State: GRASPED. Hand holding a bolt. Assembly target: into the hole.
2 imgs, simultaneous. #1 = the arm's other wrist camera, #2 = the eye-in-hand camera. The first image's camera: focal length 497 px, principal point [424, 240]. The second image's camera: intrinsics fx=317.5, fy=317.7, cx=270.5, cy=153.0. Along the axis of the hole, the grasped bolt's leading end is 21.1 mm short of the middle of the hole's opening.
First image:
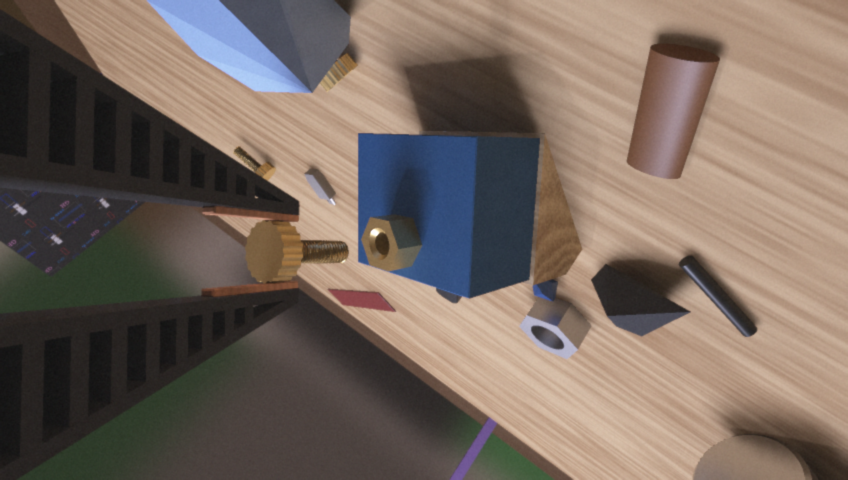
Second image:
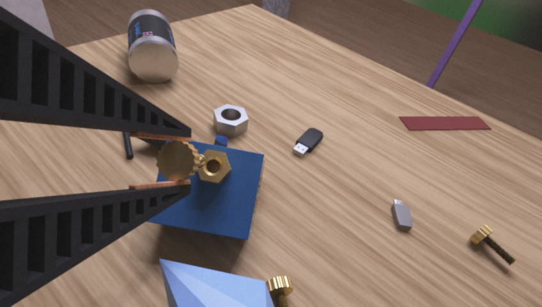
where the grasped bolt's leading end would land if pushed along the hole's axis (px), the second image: [204, 165]
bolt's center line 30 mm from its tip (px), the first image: [269, 251]
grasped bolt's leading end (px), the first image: [341, 251]
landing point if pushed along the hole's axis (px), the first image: [387, 244]
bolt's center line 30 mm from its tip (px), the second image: [177, 160]

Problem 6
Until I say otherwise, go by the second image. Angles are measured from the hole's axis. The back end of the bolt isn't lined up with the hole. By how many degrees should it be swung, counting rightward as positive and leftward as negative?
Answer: +10°

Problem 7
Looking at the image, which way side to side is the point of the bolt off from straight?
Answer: Right
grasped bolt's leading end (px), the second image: [199, 160]

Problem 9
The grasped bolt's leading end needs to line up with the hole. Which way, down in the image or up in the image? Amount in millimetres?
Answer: down, 0.1 mm
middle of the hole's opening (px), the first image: [379, 244]
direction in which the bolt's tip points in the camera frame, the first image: [0.59, 0.02, 0.81]
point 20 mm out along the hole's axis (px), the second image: [208, 161]
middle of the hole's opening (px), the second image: [212, 165]

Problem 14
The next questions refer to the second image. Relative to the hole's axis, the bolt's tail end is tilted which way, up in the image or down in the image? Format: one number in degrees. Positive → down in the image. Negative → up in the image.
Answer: +8

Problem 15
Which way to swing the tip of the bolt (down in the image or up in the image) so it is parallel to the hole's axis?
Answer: down

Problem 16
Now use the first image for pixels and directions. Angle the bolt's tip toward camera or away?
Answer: toward

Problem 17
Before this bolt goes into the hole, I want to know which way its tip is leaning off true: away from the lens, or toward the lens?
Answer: Away from the lens

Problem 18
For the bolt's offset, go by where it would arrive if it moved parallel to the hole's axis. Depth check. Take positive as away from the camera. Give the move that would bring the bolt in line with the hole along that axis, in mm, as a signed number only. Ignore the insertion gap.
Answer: +5.1
